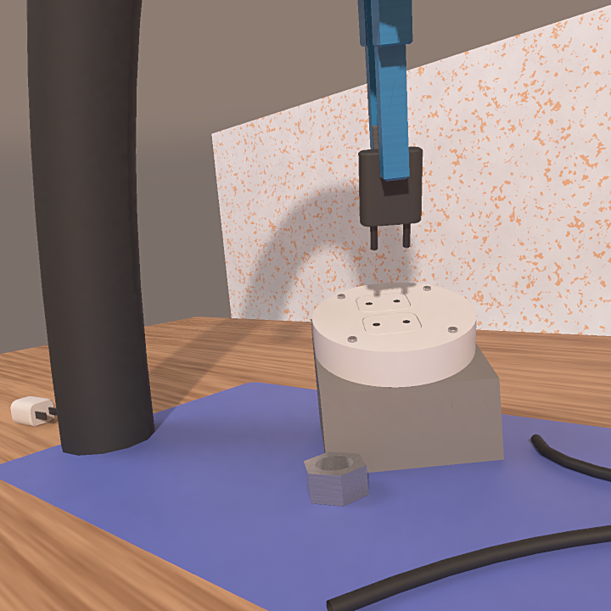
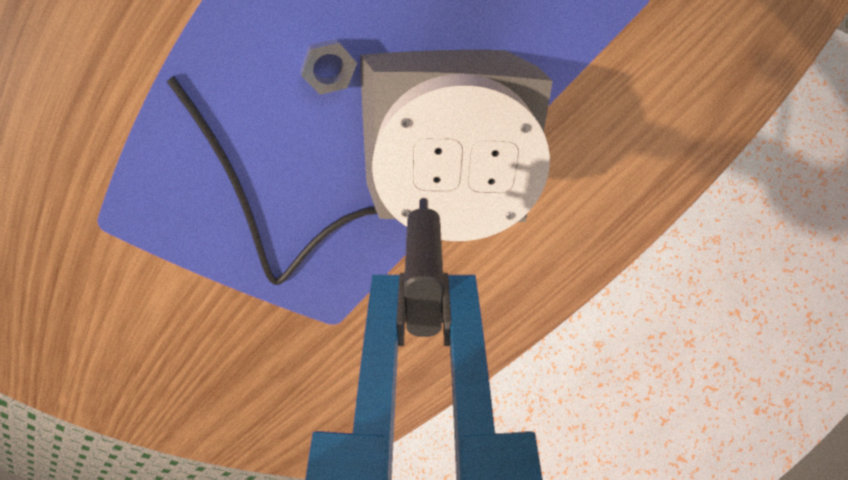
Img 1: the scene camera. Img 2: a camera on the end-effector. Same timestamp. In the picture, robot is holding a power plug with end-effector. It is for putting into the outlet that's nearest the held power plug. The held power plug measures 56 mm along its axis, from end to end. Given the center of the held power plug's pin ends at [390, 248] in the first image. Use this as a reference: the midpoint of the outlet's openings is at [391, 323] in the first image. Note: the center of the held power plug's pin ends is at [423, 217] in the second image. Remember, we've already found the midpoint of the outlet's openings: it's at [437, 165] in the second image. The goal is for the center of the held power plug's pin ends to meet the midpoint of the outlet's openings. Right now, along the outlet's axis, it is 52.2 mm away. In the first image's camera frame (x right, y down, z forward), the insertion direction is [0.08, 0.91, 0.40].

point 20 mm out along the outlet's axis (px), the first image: [390, 293]
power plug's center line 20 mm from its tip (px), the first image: [390, 214]
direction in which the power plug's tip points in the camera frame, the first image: [0.06, 0.91, 0.40]
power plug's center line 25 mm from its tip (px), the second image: [423, 253]
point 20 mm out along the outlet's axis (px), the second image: [438, 183]
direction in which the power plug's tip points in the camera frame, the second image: [0.00, -0.65, 0.76]
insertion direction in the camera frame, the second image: [0.00, -0.63, 0.77]
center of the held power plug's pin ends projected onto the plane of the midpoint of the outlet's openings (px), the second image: [423, 164]
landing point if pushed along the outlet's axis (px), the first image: [392, 328]
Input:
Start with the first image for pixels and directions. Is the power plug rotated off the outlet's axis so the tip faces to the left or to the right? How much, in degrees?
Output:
1 degree left
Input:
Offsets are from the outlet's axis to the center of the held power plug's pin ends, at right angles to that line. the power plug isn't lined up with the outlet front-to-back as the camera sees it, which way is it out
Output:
forward, toward the camera
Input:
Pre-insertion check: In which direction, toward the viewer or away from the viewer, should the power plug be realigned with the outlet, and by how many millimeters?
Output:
Away from the viewer, 8.0 mm
